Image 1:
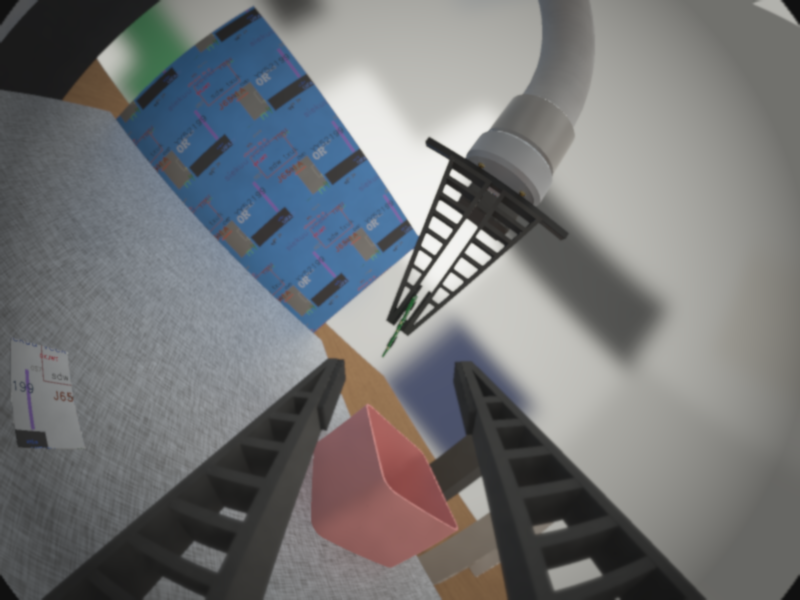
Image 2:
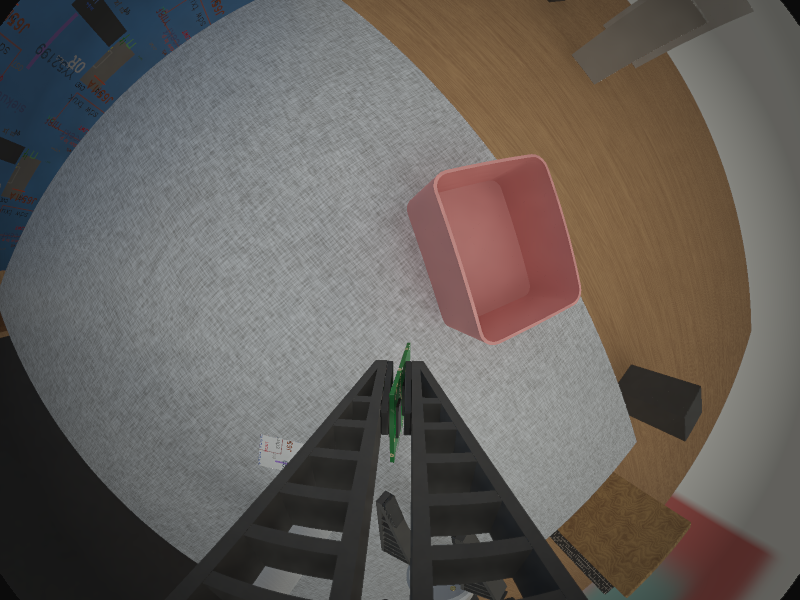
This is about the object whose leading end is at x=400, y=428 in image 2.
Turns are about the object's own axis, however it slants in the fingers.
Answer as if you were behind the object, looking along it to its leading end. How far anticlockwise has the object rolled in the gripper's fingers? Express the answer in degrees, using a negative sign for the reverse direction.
-7
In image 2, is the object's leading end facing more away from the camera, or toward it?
Away
